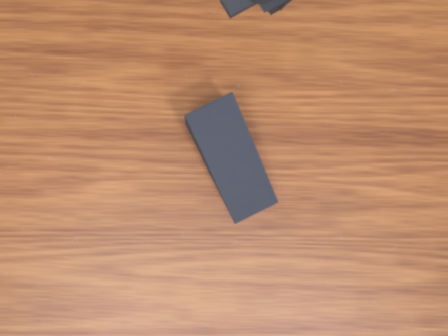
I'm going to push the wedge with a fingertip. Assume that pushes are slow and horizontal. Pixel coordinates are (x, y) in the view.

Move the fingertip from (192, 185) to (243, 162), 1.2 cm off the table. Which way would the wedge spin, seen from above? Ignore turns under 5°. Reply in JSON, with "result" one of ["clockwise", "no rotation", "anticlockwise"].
{"result": "anticlockwise"}
